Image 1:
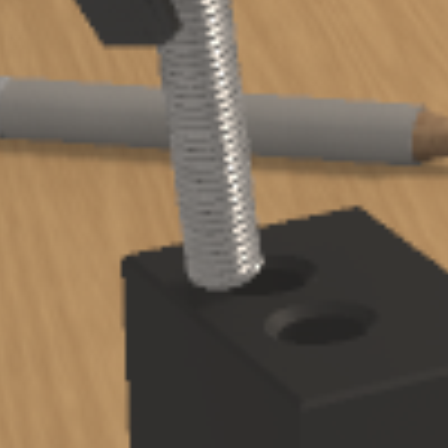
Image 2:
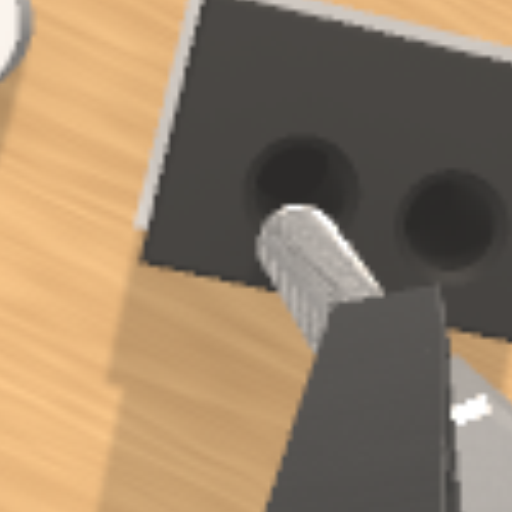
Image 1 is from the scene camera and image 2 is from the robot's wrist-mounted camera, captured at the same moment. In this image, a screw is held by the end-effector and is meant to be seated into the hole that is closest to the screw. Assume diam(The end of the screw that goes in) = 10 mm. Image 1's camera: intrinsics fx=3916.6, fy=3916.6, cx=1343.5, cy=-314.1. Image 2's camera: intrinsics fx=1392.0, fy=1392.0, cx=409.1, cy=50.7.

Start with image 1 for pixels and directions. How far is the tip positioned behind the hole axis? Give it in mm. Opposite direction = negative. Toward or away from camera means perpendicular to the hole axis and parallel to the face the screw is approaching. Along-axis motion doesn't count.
-2.5
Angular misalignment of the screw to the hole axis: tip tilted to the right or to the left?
Right
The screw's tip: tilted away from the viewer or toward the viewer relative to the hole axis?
Away
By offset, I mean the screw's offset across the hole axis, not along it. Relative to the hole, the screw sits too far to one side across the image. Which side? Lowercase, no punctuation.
left
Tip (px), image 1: [224, 267]
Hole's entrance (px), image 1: [262, 274]
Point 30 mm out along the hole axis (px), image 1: [255, 62]
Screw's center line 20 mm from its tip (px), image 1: [209, 146]
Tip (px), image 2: [296, 240]
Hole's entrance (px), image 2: [301, 193]
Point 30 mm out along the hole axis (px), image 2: [316, 231]
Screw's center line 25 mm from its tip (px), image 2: [351, 326]
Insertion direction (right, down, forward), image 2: [-0.13, -0.03, 0.99]
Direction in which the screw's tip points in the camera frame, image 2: [-0.31, -0.24, 0.92]
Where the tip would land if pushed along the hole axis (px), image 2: [295, 237]
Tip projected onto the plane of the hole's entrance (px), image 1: [225, 284]
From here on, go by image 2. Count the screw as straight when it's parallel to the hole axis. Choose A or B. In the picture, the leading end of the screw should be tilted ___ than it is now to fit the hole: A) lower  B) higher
A
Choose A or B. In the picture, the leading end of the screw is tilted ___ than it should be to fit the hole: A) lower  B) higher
B
